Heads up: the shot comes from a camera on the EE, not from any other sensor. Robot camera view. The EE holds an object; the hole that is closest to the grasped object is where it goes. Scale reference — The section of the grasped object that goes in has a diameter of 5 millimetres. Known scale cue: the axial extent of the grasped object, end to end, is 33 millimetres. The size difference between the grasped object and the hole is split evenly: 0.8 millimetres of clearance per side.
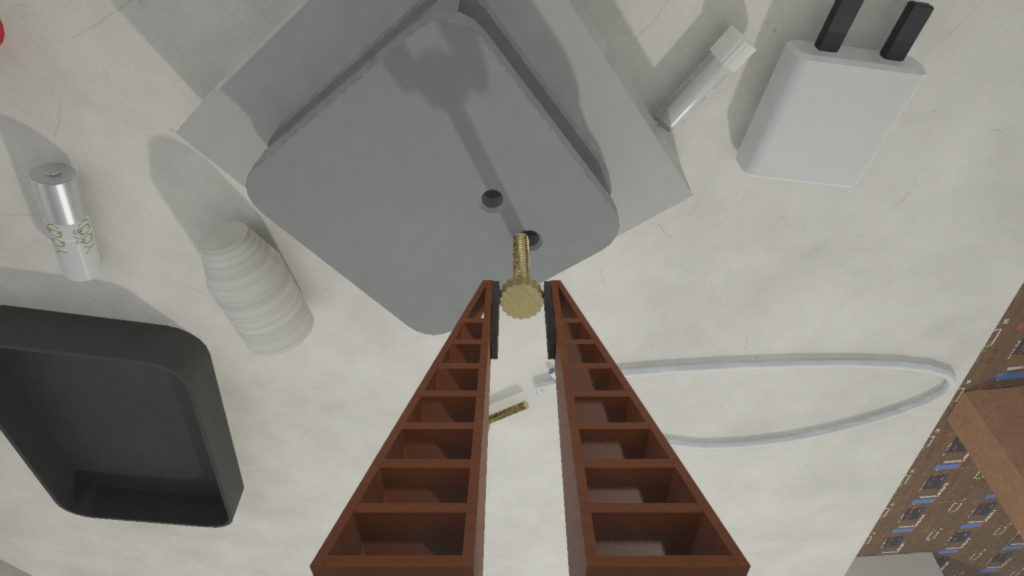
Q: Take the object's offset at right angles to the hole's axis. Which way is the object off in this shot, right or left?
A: It's off to the left.
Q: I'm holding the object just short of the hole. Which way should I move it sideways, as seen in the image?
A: Right.
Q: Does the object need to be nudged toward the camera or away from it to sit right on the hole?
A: Away from it
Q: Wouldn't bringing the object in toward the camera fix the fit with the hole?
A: No
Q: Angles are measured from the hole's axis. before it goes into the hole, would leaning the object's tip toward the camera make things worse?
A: no
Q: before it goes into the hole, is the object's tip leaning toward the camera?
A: no
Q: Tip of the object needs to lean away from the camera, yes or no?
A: No
